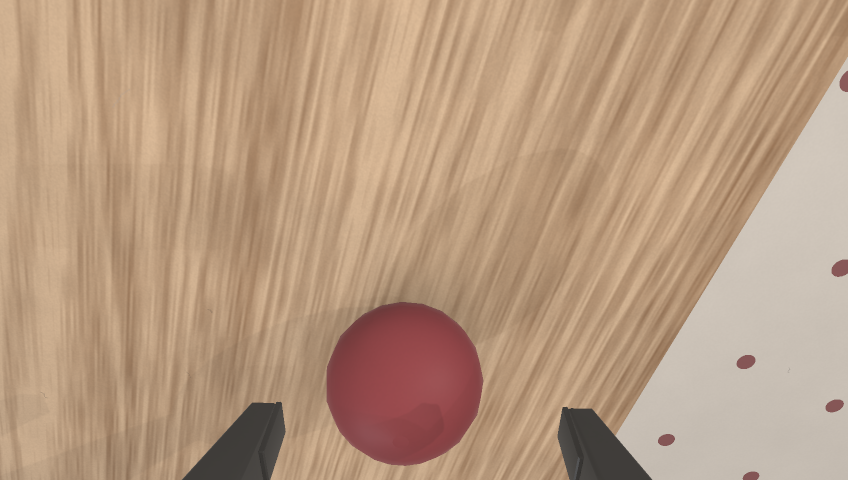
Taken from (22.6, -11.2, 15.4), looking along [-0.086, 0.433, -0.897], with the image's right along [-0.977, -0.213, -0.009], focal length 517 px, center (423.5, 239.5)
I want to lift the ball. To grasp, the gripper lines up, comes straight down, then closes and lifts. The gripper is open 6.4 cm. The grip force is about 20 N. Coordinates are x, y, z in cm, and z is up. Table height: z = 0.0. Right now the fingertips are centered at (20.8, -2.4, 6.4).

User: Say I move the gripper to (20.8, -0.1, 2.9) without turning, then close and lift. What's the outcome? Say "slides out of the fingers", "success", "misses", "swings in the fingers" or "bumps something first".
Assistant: success

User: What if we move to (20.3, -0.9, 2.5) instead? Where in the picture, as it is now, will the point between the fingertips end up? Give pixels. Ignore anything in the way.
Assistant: (429, 363)

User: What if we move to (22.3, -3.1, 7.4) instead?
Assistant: (358, 417)

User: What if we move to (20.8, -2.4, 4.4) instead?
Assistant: (422, 361)

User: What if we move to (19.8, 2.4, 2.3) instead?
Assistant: (423, 433)

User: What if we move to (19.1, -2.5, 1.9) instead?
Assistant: (476, 314)

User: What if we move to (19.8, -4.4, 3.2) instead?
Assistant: (475, 281)

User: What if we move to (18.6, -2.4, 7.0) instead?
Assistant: (516, 453)
